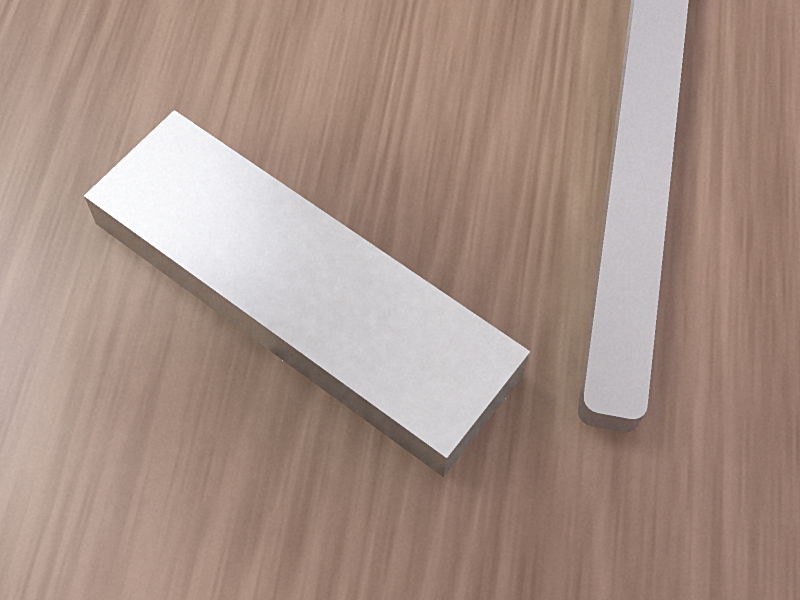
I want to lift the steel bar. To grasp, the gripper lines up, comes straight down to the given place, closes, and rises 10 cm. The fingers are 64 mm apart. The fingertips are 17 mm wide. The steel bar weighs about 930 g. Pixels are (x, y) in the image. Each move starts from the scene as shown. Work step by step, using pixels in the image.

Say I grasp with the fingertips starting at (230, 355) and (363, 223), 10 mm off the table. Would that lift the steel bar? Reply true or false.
Way in: clear.
The fingers overlap it by 8 mm from their tips.
Width at the pads: 44 mm
Once gripped, the pads press on it head-on.
Weight: about 930 g
Center of mass: (302, 284), 1 mm horizontally from the middle of where it's gripped
The pads can hold that.
Answer: true

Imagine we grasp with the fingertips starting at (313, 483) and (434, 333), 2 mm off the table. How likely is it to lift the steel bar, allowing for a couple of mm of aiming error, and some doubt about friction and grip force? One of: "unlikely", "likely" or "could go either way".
Way in: a finger hits the steel bar at (417, 294).
Answer: unlikely

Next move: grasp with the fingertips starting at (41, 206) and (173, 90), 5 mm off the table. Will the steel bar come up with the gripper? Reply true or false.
Way in: clear.
Between the pads: nothing. They close 6 mm to the side of it.
Answer: false

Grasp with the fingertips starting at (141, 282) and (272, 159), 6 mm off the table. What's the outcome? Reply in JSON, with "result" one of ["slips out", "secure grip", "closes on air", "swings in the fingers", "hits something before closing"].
Way in: clear.
The fingers overlap it by 12 mm from their tips.
Width at the pads: 44 mm
Once gripped, the pads press on it head-on.
Weight: about 930 g
Center of mass: (302, 284), 42 mm horizontally from the middle of where it's gripped
That's more twist than the pads can resist.
Answer: {"result": "swings in the fingers"}

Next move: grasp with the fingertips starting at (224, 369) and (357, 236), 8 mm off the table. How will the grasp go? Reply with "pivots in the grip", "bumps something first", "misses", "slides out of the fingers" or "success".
Way in: clear.
The fingers overlap it by 10 mm from their tips.
Width at the pads: 43 mm
Once gripped, the pads press on it head-on.
Weight: about 930 g
Center of mass: (302, 284), 2 mm horizontally from the middle of where it's gripped
The pads can hold that.
Answer: success
